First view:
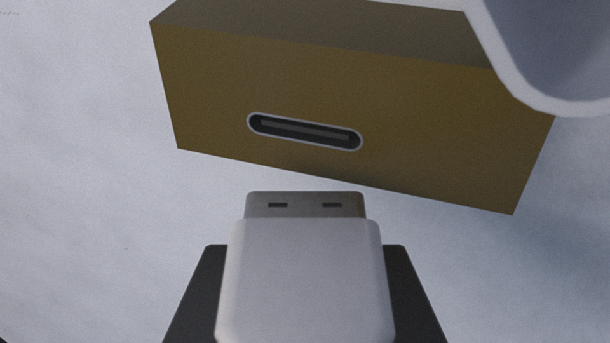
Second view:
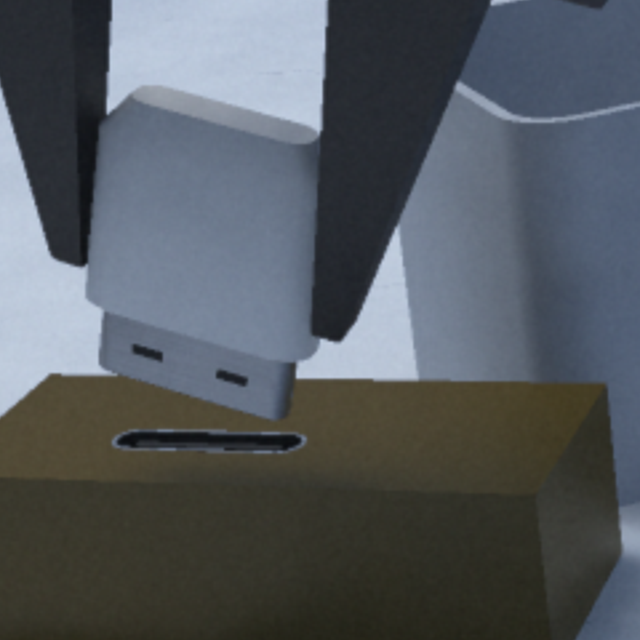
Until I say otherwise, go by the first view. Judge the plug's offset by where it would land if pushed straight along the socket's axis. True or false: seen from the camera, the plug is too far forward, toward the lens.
False
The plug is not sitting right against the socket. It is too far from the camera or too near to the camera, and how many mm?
Too far from the camera, by 9.4 mm.
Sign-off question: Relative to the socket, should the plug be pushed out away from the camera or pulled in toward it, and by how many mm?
In toward the camera, 9.4 mm
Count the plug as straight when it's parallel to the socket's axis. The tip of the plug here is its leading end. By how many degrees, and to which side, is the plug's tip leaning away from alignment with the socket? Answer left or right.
16 degrees, left
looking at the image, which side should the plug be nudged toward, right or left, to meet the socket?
left
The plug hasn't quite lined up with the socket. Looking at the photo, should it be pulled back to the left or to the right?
It should be pulled back to the left.
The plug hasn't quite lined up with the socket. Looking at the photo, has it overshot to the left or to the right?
It has overshot to the right.
